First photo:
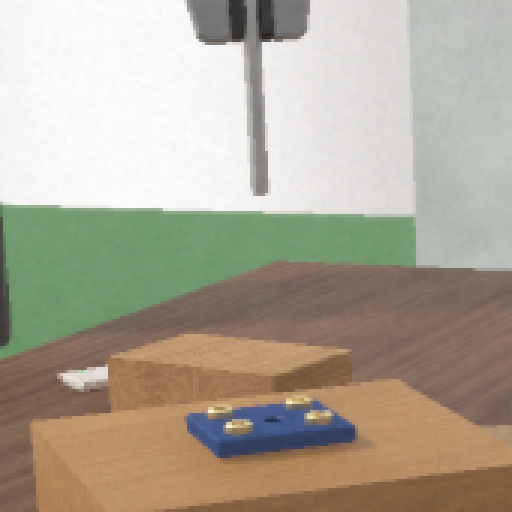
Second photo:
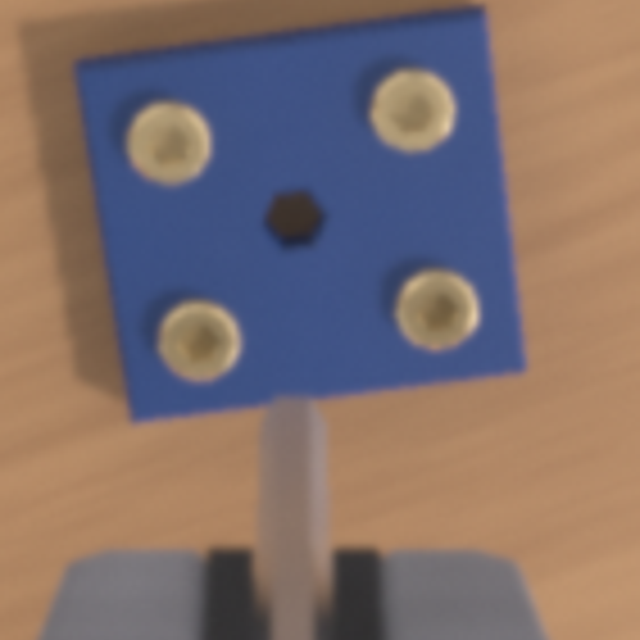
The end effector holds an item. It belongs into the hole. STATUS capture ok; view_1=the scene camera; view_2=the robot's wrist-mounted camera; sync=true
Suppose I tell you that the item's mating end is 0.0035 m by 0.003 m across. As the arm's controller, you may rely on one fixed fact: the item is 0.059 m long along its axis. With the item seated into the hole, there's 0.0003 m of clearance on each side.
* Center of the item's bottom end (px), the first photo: (260,194)
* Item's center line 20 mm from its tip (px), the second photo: (293,547)
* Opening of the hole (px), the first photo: (273,418)
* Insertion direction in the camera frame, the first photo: [0.04, 0.95, 0.31]
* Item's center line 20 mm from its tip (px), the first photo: (254,84)
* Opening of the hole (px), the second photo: (293,220)
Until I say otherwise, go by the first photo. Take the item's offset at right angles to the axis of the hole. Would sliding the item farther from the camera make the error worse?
Yes
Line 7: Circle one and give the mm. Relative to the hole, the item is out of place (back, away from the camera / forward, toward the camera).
Back, away from the camera, 0.7 mm
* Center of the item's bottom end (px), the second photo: (293,422)
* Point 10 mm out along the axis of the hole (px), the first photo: (270,367)
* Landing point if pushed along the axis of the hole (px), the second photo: (293,231)
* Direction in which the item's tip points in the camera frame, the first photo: [0.04, 0.95, 0.31]
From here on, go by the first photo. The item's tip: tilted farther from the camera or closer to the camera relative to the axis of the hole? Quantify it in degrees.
0°
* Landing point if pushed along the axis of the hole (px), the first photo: (272,417)
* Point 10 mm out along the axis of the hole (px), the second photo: (293,257)
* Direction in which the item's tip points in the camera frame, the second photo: [0.00, -0.36, 0.93]
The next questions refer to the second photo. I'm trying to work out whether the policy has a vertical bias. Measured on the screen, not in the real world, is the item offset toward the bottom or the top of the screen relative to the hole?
Bottom
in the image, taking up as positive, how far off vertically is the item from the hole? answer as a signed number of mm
-0.8 mm
